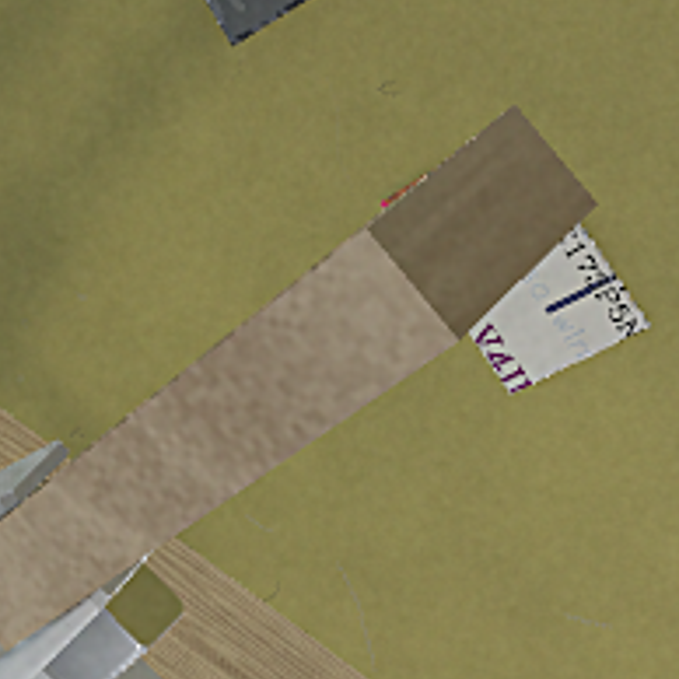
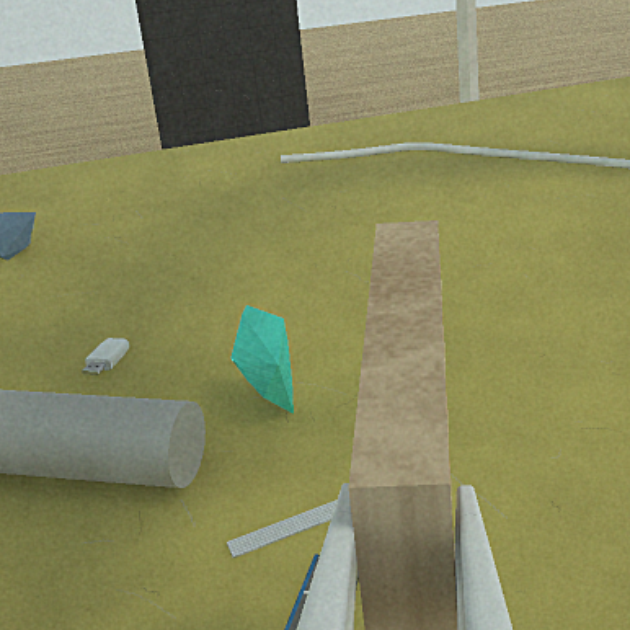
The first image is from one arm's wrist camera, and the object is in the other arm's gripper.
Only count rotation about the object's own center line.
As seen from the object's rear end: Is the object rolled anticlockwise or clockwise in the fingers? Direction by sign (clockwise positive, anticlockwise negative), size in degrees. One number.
-4
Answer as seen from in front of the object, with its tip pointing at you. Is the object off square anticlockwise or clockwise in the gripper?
clockwise
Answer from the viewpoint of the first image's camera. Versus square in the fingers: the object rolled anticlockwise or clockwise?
clockwise
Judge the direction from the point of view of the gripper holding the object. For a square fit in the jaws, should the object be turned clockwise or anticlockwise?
clockwise
